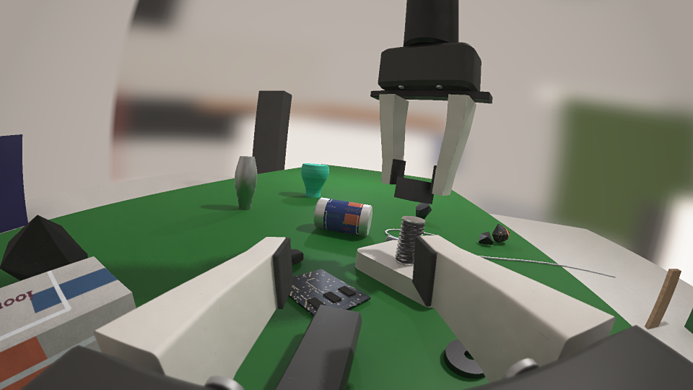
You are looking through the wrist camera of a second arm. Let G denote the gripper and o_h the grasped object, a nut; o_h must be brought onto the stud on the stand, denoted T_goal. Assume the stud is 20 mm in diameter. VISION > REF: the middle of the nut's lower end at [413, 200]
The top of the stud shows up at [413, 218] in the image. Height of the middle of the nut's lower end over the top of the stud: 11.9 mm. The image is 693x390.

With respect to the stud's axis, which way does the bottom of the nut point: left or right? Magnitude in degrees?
1° left
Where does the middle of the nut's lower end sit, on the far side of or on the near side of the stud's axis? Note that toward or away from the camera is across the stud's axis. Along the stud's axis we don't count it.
Far side
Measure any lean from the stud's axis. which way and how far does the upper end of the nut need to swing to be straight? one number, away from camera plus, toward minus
-6°
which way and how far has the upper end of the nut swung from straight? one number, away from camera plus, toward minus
+6°
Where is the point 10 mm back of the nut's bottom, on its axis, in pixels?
[415, 188]
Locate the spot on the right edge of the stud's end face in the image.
[425, 220]
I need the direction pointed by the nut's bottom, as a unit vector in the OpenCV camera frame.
[-0.16, 0.98, 0.10]
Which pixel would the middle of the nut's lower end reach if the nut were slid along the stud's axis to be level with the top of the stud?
[411, 213]
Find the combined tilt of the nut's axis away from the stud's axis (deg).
6
